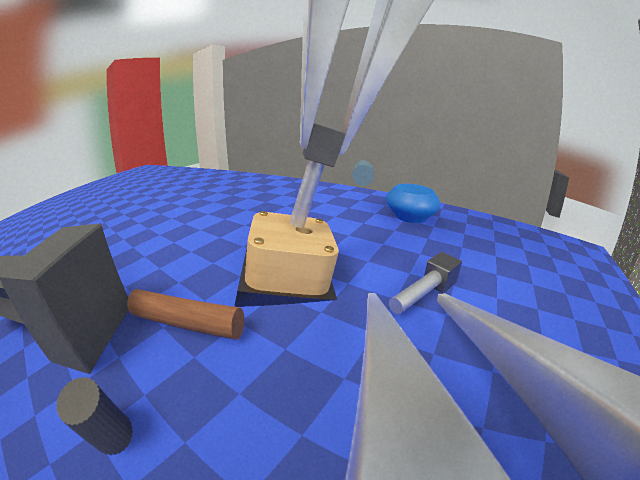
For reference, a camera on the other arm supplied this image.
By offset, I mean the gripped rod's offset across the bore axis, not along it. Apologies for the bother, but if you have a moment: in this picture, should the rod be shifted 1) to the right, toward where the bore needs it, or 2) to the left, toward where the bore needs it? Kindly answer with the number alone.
1

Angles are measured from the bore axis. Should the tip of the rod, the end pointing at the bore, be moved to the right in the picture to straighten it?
Yes

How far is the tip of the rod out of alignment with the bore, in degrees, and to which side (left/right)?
7 degrees, left
